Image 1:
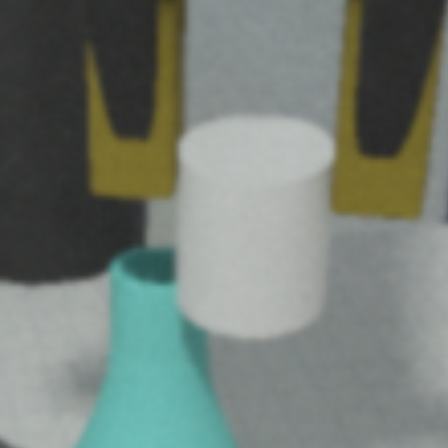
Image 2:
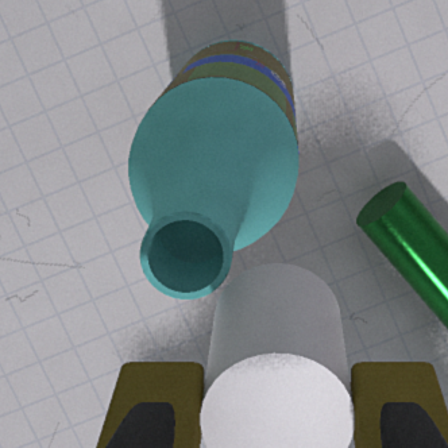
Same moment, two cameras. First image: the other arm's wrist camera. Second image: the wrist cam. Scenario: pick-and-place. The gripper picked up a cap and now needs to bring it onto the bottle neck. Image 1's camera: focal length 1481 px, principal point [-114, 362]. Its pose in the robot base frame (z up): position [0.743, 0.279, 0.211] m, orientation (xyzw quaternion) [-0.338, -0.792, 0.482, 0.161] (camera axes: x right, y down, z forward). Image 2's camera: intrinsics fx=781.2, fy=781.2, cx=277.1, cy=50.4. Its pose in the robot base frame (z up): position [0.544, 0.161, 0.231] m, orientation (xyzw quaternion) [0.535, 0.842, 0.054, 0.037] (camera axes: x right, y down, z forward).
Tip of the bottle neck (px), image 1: [160, 266]
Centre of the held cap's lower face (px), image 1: [249, 299]
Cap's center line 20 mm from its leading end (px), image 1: [255, 161]
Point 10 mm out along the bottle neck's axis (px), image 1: [162, 199]
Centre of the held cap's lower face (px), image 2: [277, 319]
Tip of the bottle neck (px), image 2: [185, 256]
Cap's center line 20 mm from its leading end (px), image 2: [277, 411]
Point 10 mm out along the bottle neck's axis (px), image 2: [176, 285]
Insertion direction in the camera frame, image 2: [0.00, -0.13, 0.99]
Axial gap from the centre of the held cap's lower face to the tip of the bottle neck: 1.0 mm
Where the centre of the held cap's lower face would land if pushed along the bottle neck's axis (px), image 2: [277, 316]
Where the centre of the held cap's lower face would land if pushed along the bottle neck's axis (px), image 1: [249, 306]
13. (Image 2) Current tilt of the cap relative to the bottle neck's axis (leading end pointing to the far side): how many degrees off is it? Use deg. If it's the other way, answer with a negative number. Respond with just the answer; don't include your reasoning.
-6
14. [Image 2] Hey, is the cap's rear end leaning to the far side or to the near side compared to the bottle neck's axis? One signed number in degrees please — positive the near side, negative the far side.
-6
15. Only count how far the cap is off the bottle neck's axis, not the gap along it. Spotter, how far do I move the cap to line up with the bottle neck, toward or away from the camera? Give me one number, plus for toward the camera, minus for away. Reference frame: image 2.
+7.2 mm
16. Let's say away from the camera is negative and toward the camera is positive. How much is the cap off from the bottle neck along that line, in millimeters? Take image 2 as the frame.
-7.2 mm
